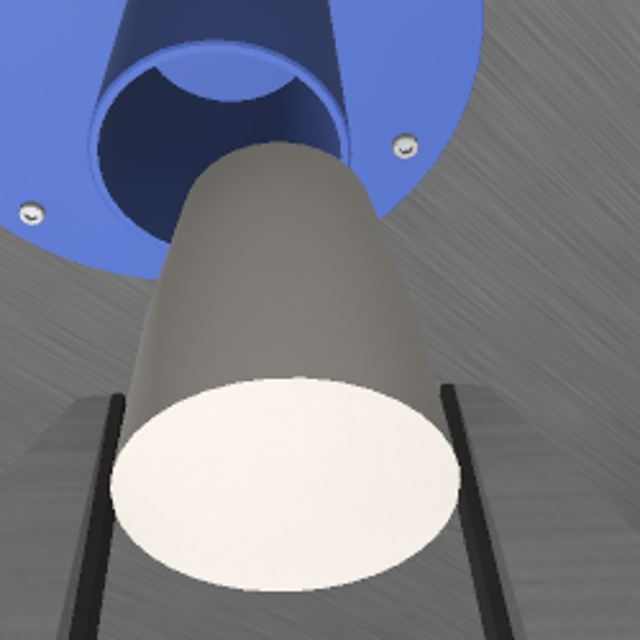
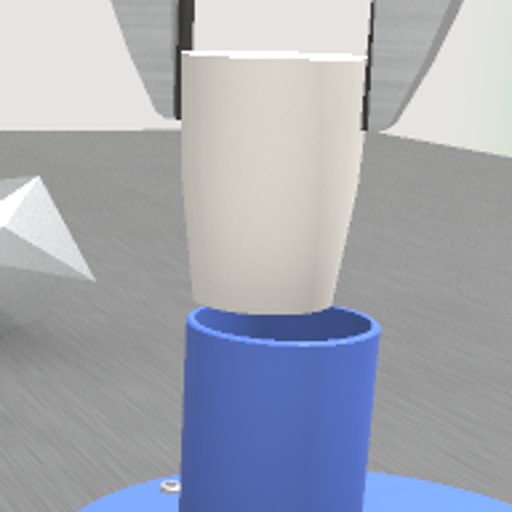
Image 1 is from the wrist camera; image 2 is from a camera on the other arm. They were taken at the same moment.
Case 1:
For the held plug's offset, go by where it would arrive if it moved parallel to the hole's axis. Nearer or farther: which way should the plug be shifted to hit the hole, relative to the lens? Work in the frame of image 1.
Nearer
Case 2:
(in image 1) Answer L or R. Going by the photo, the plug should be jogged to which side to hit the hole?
L
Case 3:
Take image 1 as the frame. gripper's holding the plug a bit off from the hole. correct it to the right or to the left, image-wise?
to the left
